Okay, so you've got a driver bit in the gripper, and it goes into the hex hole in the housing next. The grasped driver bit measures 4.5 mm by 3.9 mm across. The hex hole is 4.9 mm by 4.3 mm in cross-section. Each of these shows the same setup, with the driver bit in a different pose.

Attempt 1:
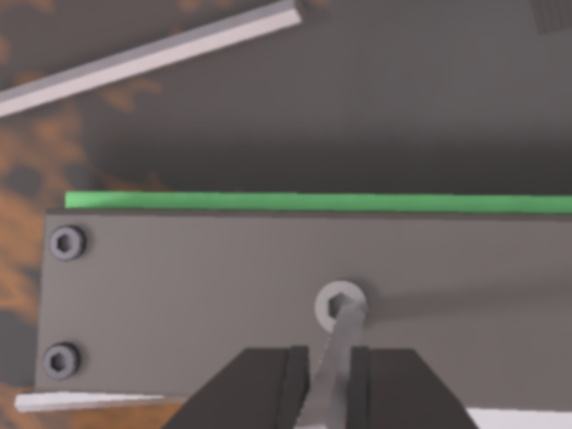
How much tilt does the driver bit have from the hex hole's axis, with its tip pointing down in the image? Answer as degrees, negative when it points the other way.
0
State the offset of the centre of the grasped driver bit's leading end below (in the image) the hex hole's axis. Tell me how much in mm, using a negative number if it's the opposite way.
+1.1
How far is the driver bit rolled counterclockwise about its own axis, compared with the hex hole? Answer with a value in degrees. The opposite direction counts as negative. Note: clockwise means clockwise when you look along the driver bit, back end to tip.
-22
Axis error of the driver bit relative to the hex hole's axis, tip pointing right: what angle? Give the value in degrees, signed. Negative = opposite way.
-6
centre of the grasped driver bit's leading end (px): (350, 316)
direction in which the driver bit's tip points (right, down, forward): [0.00, 0.10, 0.99]
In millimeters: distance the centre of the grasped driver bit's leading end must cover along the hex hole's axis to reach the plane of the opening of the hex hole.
Can't tell exactly from nearly end-on: about 0 to 9 mm. A side view would help.

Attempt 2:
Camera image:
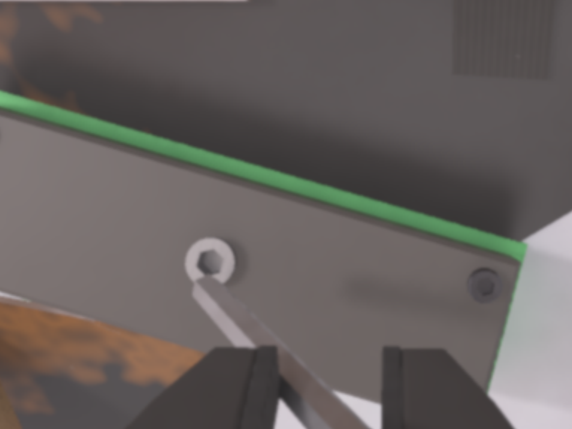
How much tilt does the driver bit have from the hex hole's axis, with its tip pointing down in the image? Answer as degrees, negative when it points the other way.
-7
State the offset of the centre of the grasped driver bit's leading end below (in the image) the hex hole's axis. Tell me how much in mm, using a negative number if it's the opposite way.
+1.8
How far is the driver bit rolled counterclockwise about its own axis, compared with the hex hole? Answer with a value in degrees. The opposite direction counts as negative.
+8
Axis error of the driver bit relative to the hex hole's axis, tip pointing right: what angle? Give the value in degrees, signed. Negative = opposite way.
-27
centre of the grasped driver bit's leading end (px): (205, 287)
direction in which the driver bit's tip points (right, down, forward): [-0.46, -0.04, 0.89]
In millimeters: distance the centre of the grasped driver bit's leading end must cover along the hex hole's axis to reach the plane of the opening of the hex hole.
Can't tell exactly from nearly end-on: about 9 to 24 mm. A side view would help.

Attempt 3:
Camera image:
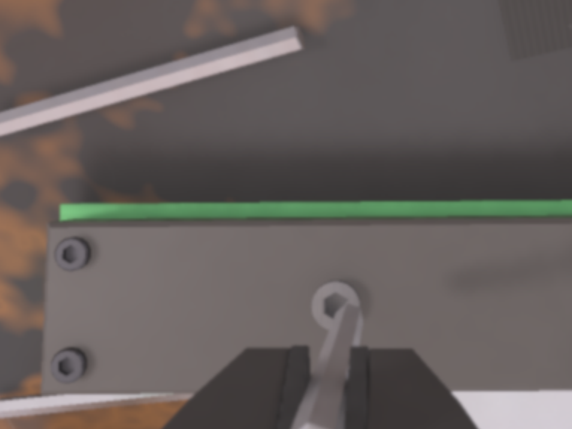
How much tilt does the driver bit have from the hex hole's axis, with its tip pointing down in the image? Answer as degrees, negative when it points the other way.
0
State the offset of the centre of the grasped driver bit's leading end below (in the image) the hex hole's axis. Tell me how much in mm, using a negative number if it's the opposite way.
-0.9
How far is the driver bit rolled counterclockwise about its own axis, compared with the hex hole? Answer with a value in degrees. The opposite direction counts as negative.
+10
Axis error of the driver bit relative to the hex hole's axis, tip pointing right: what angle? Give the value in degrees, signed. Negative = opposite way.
0
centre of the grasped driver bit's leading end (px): (349, 316)
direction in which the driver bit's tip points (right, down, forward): [0.00, 0.10, 0.99]
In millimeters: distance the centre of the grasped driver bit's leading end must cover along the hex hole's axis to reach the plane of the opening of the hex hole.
Can't tell exactly from nearly end-on: about 8 to 23 mm. A side view would help.

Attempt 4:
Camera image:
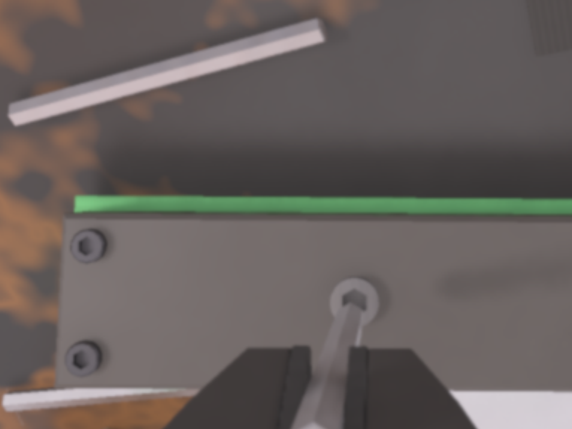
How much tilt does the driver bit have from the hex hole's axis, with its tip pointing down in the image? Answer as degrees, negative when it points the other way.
0
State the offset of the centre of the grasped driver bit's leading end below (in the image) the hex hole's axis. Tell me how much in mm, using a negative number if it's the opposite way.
0.0
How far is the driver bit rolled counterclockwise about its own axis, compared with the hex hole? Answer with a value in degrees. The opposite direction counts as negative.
0
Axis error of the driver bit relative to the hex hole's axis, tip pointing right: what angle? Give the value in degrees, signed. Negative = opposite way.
0
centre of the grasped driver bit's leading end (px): (350, 316)
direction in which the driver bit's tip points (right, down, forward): [0.00, 0.10, 0.99]
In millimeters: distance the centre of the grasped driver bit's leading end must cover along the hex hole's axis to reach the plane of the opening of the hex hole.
Can't tell exactly from nearly end-on: about 6 to 21 mm. A side view would help.

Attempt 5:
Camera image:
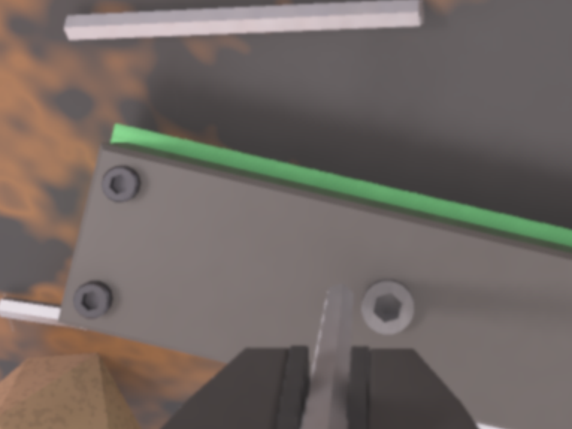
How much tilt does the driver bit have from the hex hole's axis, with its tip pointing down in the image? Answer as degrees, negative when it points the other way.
-1
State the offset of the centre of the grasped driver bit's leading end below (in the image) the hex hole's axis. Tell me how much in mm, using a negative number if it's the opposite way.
-2.4
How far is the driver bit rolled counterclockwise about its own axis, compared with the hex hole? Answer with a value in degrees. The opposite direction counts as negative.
-2
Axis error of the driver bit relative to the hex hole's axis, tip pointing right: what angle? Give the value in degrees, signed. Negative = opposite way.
-3
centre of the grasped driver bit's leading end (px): (339, 296)
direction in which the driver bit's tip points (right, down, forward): [-0.04, 0.02, 1.00]
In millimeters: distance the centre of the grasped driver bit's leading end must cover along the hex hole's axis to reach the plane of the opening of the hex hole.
Can't tell exactly from nearly end-on: about 0 to 10 mm. A side view would help.

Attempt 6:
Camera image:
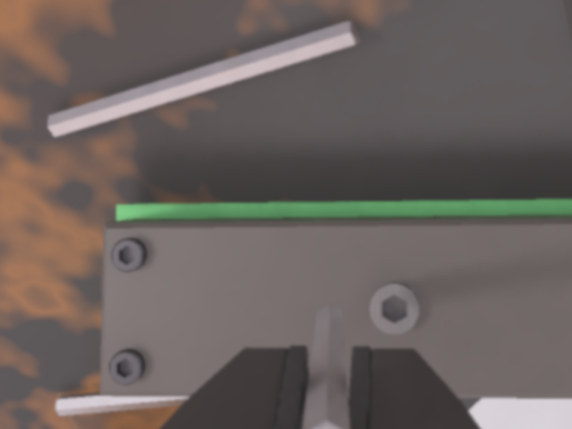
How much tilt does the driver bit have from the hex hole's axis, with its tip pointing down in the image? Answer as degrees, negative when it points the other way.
+1
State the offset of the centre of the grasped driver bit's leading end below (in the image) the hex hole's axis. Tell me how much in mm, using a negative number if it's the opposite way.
-0.6
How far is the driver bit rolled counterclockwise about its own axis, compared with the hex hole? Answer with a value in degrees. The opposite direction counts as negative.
-1
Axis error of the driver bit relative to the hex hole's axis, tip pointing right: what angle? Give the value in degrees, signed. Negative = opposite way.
-8
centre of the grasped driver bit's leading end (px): (329, 318)
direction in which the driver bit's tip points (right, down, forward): [-0.07, 0.11, 0.99]
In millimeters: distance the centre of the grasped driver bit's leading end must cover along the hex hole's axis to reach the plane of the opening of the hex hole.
Can't tell exactly from nearly end-on: about 5 to 19 mm. A side view would help.
